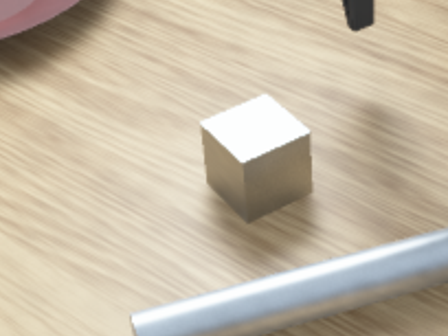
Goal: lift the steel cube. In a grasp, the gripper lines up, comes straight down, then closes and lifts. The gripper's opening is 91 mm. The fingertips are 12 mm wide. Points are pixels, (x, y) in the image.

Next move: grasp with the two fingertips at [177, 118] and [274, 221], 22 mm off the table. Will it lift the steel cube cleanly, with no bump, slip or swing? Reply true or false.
true
